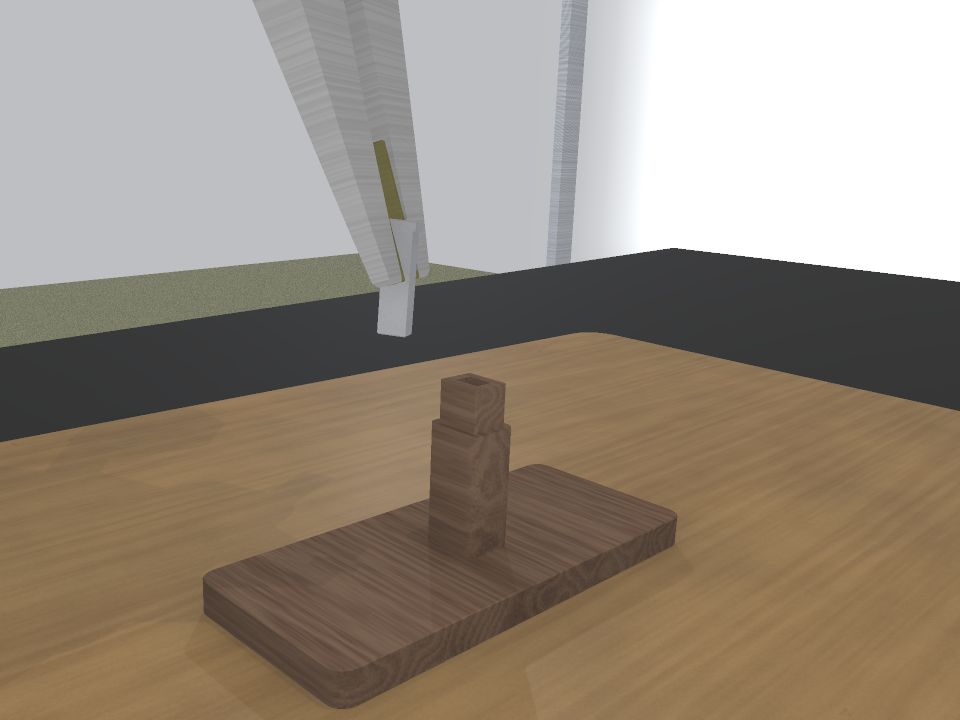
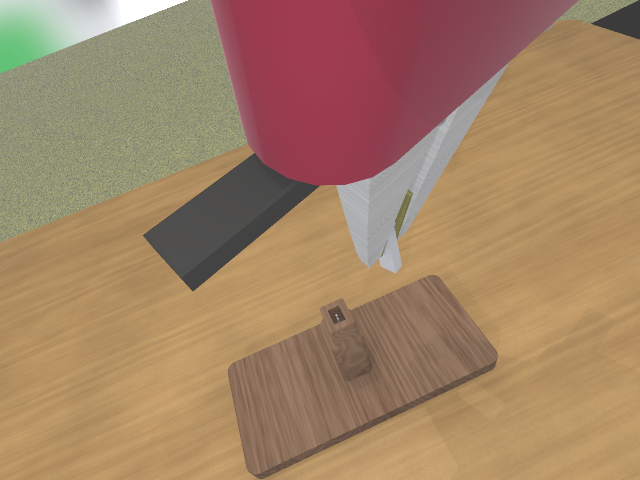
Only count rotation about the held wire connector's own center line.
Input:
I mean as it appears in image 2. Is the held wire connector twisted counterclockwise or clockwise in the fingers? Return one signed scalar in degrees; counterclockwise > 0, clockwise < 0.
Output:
6
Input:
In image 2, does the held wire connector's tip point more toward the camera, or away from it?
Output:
Away
